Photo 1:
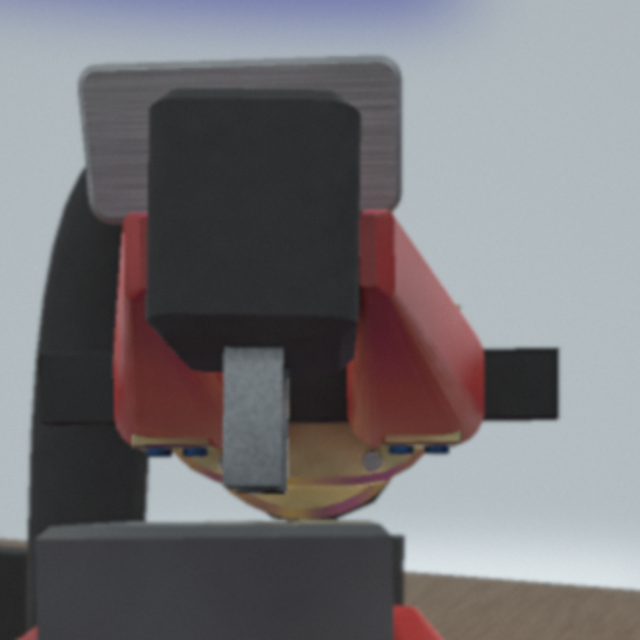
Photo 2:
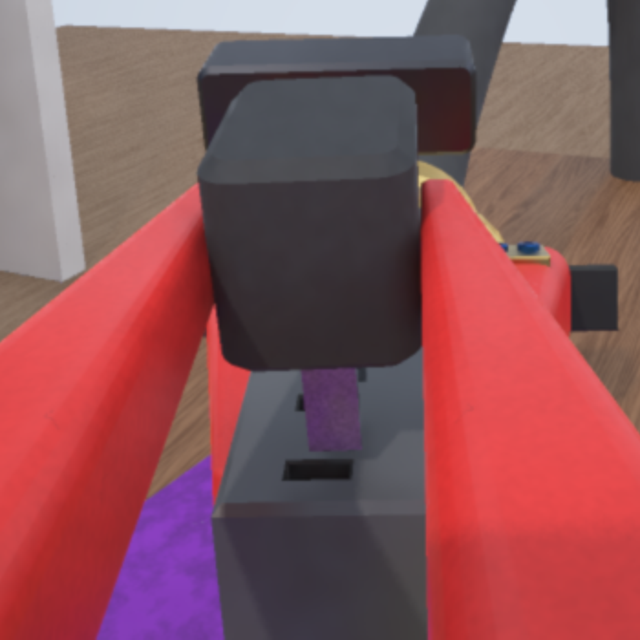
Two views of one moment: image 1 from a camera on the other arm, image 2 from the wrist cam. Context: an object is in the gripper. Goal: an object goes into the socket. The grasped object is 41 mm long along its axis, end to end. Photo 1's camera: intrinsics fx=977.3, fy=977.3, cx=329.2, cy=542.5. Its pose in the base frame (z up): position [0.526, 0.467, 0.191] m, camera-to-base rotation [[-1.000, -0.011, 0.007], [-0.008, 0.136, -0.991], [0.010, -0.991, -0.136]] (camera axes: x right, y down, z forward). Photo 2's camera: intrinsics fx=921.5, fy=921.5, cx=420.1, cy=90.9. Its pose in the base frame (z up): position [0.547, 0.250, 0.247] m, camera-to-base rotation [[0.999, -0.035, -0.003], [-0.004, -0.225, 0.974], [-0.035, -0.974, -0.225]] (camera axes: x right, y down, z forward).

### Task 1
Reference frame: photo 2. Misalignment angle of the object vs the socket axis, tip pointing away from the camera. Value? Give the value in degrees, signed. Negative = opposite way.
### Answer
1.1
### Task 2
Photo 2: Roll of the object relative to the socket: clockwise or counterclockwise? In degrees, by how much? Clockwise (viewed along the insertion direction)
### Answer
0.0 deg
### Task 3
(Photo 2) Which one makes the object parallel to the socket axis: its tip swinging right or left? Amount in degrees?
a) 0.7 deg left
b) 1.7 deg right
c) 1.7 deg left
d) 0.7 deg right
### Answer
c
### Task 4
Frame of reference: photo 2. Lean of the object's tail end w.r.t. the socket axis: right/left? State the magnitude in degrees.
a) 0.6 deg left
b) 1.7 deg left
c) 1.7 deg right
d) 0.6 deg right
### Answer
b
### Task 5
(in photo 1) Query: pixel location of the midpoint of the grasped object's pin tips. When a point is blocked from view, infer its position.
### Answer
(256, 491)
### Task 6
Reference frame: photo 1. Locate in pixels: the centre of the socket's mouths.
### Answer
(277, 521)
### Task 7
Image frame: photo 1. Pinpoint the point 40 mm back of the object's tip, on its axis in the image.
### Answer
(262, 143)
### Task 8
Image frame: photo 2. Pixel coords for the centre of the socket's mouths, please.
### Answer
(323, 434)
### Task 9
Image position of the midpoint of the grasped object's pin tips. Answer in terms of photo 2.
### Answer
(340, 413)
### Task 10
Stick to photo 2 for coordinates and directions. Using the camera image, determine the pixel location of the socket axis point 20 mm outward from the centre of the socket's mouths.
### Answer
(315, 298)
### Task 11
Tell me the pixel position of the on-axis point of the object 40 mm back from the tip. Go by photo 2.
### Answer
(315, 121)
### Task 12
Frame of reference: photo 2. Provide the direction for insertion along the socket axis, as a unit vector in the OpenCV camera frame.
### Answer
[0.01, 0.95, 0.32]
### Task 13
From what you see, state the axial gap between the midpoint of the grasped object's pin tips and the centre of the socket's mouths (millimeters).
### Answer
3.4 mm
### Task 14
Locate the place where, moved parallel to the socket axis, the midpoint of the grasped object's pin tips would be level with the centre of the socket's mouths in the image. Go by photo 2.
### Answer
(341, 435)
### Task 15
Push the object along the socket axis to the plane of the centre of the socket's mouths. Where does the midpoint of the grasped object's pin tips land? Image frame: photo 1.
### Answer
(257, 521)
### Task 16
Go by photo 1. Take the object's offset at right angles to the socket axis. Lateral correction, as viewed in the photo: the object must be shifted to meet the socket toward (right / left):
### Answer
Right
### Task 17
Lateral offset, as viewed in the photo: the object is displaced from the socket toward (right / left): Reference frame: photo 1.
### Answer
Left
